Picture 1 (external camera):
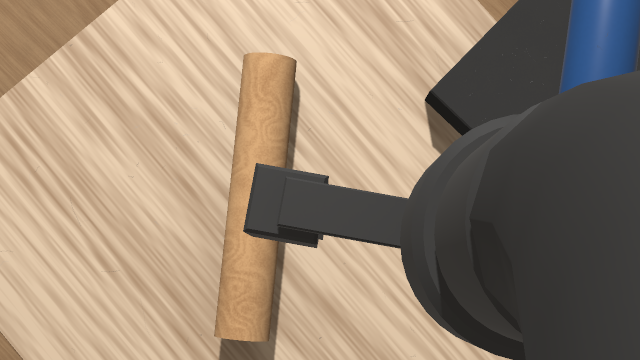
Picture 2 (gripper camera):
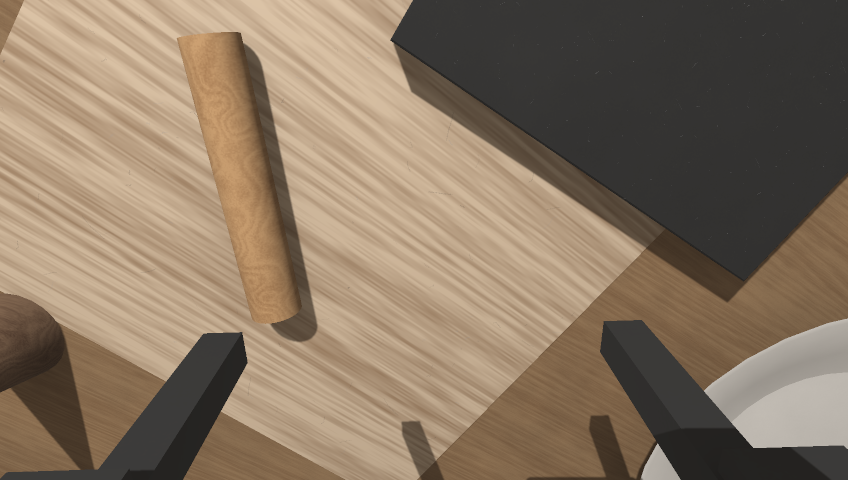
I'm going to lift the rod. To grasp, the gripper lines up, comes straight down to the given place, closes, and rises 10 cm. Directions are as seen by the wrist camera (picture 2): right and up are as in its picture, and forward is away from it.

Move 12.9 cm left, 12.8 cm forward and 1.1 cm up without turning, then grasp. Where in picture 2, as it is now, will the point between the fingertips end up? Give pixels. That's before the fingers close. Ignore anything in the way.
(184, 269)

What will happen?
A finger hits the rod on the way in.
